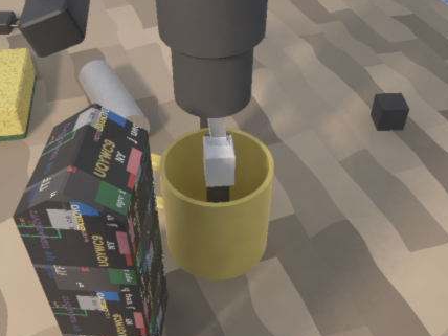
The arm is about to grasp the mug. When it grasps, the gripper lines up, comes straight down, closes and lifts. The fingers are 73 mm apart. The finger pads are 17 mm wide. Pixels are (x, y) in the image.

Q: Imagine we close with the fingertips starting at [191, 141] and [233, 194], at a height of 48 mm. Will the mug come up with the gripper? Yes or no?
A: Yes
